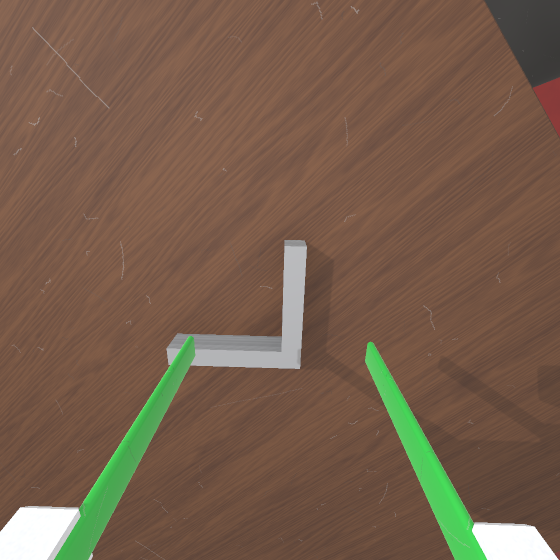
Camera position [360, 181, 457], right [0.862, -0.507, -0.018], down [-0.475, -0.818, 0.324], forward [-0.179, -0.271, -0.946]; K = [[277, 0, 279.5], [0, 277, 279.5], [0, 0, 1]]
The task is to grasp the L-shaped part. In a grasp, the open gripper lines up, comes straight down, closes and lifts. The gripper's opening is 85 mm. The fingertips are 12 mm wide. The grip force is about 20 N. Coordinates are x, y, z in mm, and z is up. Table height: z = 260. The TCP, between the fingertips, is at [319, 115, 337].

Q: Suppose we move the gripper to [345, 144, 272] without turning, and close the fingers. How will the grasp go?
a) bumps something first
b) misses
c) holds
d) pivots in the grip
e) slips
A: c

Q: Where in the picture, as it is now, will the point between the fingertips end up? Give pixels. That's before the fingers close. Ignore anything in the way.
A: [293, 246]

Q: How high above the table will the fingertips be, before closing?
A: 12 mm

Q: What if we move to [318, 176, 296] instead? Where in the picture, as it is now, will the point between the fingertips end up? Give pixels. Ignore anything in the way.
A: [226, 231]

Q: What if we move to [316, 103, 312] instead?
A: [287, 342]
